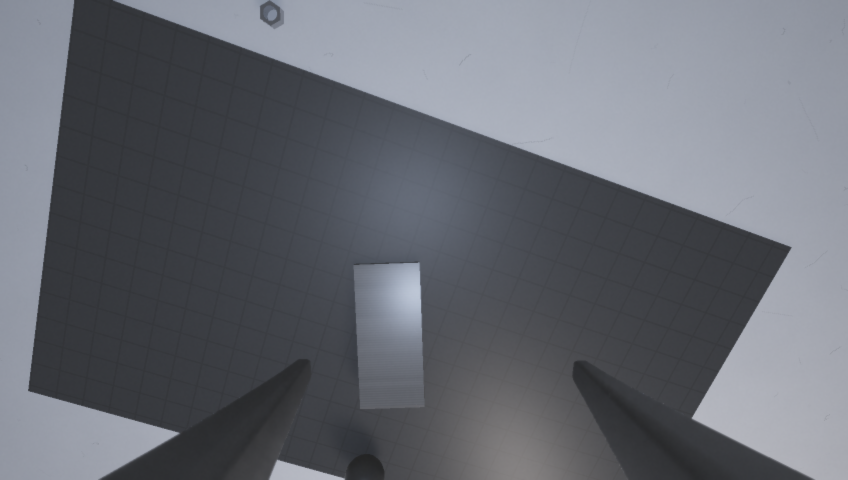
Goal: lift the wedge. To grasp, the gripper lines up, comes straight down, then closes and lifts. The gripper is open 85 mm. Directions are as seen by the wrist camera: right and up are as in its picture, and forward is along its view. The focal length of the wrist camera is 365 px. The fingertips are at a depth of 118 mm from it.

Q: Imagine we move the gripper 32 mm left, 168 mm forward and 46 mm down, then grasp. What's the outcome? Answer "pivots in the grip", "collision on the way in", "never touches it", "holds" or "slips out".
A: holds

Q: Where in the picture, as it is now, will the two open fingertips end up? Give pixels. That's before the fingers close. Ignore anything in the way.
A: (336, 351) and (444, 352)

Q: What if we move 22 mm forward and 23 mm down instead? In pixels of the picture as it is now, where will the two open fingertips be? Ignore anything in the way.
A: (328, 408) and (549, 409)

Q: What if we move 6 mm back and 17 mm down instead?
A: (304, 431) and (580, 432)

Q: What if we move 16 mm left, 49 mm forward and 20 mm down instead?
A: (308, 373) and (493, 374)

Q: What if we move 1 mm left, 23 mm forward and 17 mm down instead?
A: (326, 390) and (546, 391)
